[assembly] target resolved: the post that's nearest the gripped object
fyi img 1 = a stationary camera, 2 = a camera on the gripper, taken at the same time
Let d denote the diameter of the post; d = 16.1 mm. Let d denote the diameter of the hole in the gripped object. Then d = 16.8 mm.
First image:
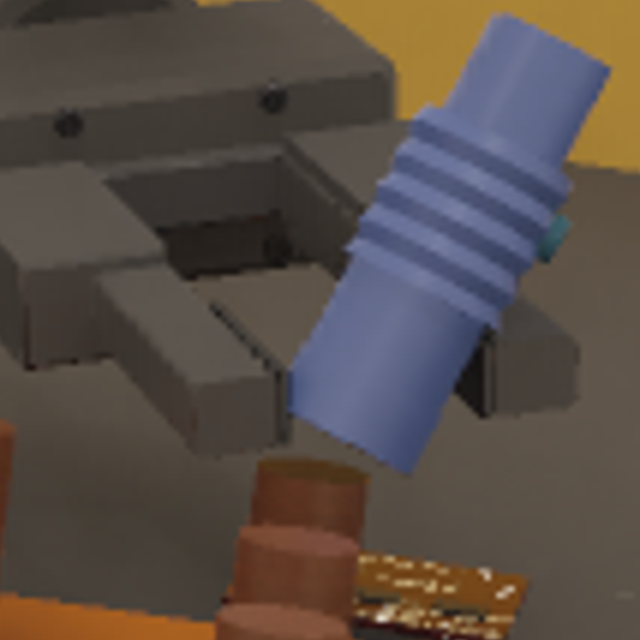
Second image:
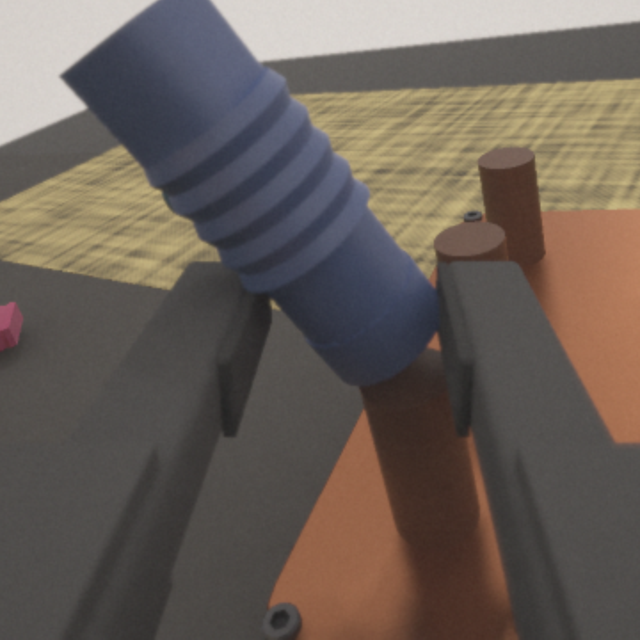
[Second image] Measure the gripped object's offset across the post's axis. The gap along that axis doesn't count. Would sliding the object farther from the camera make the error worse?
Yes
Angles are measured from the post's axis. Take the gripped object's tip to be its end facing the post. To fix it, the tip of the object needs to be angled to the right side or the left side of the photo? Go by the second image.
It needs to be angled to the left side.
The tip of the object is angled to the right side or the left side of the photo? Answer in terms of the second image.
It is angled to the right side.
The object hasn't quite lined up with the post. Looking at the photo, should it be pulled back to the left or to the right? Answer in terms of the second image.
It should be pulled back to the right.
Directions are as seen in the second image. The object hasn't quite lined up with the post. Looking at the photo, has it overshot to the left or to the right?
It has overshot to the left.
